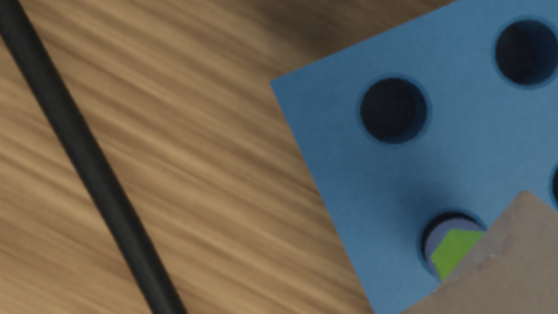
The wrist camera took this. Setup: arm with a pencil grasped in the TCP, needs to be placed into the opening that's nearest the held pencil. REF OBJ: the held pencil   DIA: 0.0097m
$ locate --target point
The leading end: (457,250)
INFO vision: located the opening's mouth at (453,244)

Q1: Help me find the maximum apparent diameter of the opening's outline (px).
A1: 66 px
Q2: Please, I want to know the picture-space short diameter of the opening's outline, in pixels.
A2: 65 px
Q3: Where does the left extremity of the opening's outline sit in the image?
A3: (420,245)
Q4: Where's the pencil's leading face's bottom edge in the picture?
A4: (457,276)
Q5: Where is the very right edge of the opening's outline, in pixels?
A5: (486,244)
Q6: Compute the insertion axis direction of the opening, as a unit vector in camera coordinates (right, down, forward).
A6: [-0.16, -0.09, 0.98]
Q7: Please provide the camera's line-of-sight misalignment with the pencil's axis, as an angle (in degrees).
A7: 9°
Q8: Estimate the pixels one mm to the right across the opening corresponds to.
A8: 6.5
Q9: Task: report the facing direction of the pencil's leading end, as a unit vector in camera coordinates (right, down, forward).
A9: [-0.16, -0.09, 0.98]
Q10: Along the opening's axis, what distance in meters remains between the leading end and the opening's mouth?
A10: Hard to tell from nearly end-on: roughly 0.0000 to 0.0090 m. A look from the side would help.
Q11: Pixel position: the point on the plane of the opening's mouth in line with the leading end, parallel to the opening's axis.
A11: (452,245)
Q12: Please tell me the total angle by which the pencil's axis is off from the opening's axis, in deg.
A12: 0°
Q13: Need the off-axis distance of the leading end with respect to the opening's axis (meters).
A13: 0.0001 m
